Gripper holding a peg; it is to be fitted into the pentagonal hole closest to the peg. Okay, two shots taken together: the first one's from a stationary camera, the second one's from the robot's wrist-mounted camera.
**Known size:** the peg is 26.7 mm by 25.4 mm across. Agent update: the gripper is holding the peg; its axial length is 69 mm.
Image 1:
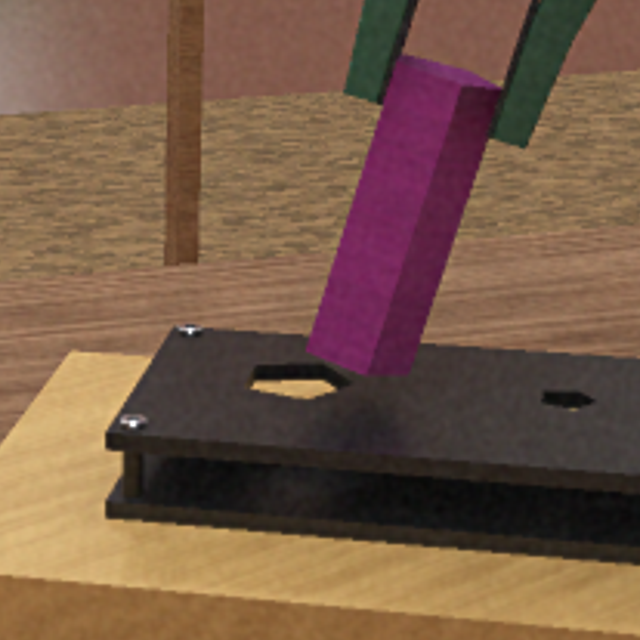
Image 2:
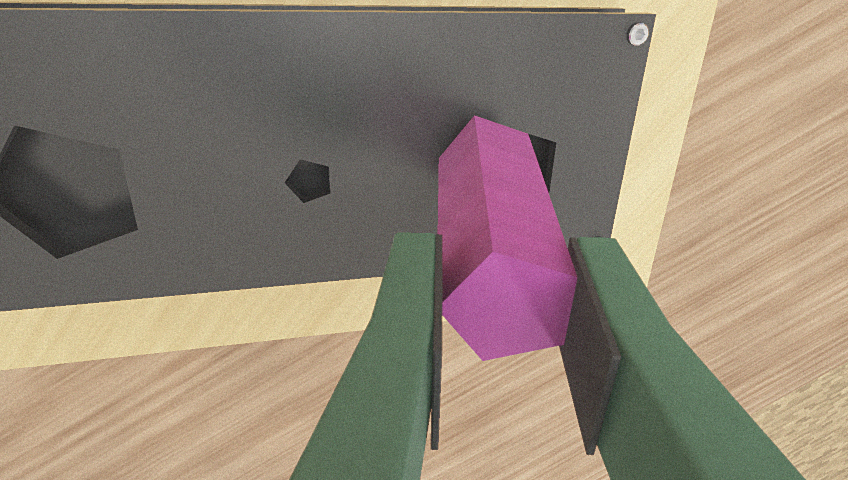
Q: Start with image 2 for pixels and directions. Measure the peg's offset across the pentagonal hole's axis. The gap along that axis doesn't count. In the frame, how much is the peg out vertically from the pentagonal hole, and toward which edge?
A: 7.8 mm, toward the top edge
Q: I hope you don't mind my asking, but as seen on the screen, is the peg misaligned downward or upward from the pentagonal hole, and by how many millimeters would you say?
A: Upward, 7.8 mm
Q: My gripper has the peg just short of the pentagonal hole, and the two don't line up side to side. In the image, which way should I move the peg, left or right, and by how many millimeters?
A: Right, 14.3 mm
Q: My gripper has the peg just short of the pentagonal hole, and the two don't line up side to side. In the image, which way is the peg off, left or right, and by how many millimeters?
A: Left, 14.3 mm
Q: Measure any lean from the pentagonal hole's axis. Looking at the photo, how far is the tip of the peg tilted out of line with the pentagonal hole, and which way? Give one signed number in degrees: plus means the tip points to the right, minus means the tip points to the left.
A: 14°
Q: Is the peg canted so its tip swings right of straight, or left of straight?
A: Right
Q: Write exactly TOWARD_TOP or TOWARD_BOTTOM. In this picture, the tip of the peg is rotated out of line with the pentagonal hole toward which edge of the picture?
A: TOWARD_TOP
